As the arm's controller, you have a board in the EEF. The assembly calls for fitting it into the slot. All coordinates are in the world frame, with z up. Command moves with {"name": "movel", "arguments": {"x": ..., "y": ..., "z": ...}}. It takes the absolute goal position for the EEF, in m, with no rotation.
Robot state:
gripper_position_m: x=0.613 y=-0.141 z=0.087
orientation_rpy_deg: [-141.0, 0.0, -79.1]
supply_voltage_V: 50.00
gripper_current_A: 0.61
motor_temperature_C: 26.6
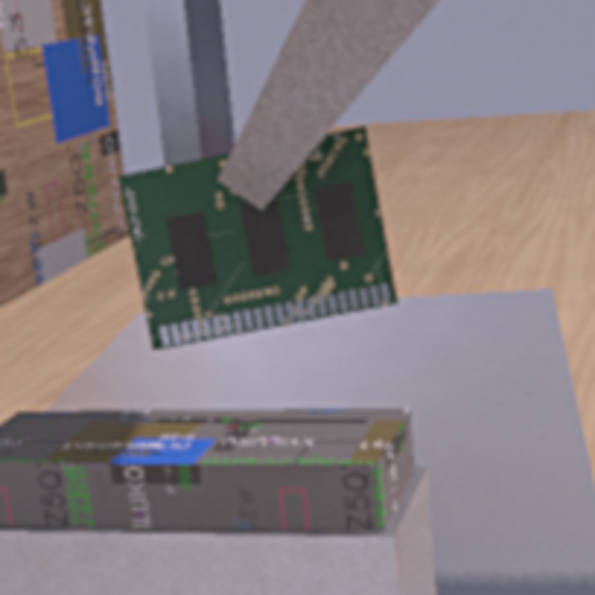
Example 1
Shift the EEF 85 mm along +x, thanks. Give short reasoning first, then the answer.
Now at x=0.613 y=-0.141 z=0.087
Move by x=0.085 y=0.000 z=0.000
x: 0.613 + 0.085 = 0.698
y: -0.141 + 0.000 = -0.141
z: 0.087 + 0.000 = 0.087
=> {"name": "movel", "arguments": {"x": 0.698, "y": -0.141, "z": 0.087}}
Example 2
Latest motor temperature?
26.6 C
